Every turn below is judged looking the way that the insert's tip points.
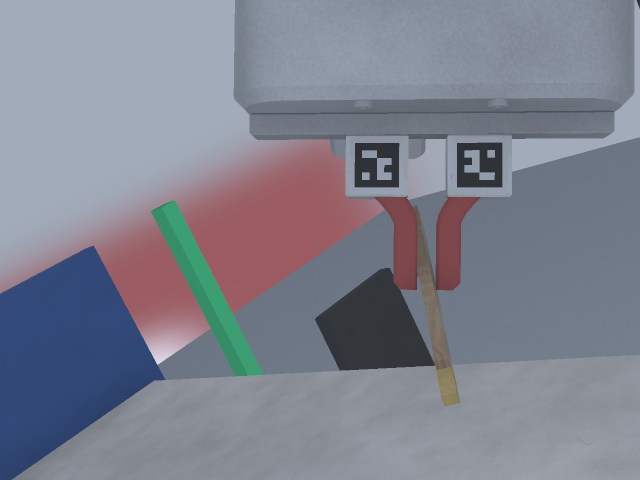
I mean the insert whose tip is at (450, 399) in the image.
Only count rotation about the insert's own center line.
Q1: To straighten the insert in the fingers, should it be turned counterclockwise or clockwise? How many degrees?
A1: 15° counterclockwise
